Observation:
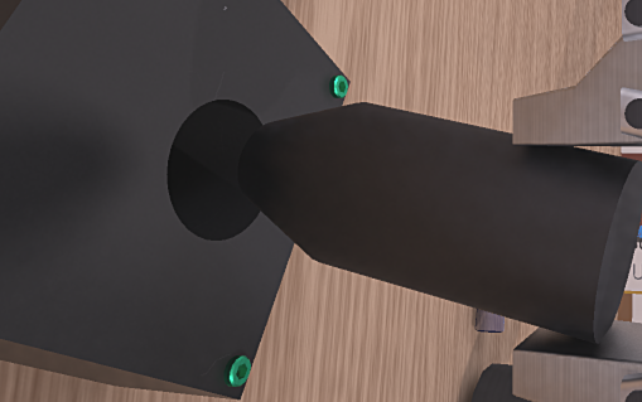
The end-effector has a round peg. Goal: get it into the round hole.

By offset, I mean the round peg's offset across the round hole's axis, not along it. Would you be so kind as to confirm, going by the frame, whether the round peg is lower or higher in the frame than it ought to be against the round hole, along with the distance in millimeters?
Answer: Higher, 1.8 mm

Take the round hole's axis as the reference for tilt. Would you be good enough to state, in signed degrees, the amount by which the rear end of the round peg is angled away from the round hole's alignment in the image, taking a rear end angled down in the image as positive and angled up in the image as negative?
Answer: +11°

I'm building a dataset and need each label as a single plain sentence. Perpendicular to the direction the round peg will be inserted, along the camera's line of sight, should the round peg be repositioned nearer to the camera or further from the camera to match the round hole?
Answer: It should be repositioned further from the camera.
